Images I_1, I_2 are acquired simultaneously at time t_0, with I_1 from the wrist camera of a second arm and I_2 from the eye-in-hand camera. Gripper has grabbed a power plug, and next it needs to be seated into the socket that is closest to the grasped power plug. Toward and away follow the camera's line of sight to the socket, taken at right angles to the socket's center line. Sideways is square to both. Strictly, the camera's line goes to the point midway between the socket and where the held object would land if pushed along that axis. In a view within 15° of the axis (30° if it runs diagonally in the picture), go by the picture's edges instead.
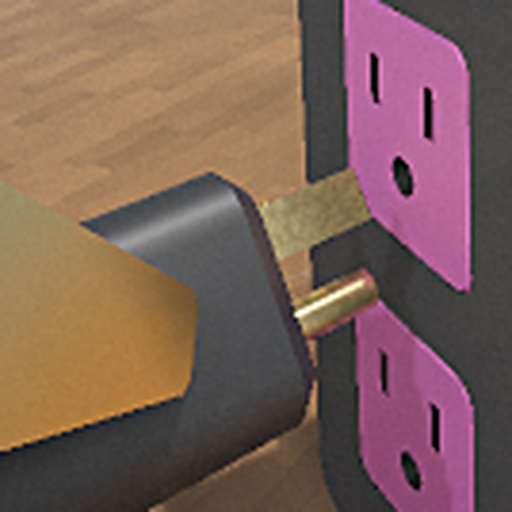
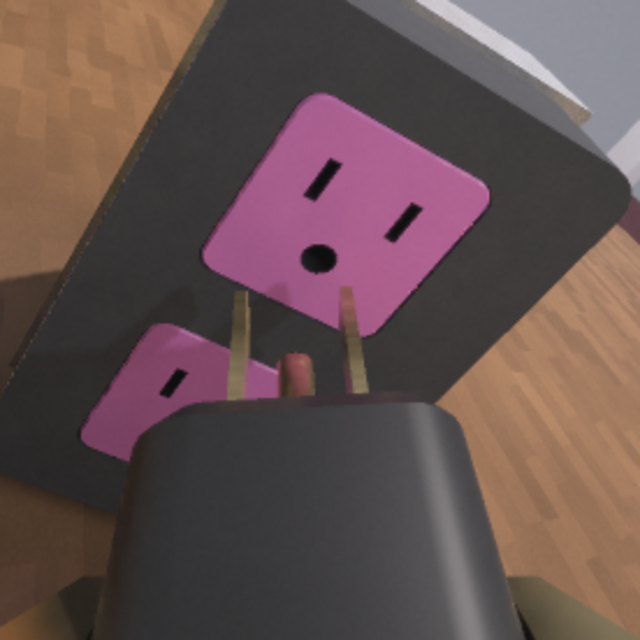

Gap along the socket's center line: 7 mm
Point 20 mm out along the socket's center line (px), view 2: (352, 354)
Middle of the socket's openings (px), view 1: (401, 133)
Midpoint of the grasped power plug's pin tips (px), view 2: (294, 331)
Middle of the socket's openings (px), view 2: (342, 229)
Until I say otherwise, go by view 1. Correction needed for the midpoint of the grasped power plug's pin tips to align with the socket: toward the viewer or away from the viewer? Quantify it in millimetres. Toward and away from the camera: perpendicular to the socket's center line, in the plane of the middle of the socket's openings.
Toward, 6 mm
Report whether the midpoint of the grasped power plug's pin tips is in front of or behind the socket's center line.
Behind
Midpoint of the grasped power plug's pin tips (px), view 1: (353, 239)
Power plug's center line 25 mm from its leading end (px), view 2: (303, 573)
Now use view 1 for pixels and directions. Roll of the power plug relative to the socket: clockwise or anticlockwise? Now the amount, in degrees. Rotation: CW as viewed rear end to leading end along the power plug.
Anticlockwise, 32°
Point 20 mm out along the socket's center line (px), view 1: (254, 177)
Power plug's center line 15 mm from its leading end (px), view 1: (247, 289)
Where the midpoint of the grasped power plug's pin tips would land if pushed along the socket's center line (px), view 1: (404, 222)
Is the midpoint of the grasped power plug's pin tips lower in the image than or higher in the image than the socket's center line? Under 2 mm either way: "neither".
Lower
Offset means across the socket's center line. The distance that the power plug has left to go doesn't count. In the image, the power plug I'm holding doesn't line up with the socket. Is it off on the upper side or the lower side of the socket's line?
lower
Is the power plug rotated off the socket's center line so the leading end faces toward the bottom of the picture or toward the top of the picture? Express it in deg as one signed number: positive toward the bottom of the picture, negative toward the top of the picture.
-5
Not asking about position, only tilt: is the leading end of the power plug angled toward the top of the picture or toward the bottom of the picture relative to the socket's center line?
Up
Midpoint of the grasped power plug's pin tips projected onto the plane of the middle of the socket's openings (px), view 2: (295, 289)
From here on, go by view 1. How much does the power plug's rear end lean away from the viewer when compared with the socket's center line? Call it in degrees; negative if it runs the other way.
-3
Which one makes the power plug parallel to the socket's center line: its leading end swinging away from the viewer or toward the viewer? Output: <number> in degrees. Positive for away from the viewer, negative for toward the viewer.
-3
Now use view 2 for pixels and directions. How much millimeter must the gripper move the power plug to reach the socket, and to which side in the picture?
7 mm to the right
